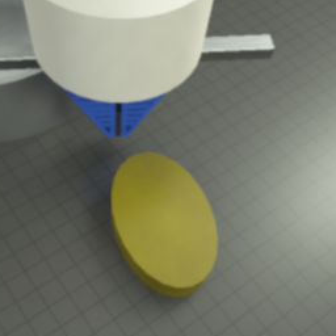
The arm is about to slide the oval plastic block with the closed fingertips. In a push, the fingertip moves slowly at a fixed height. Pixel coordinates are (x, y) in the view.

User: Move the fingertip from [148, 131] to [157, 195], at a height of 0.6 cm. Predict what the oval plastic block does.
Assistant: It slides along with almost no turn.
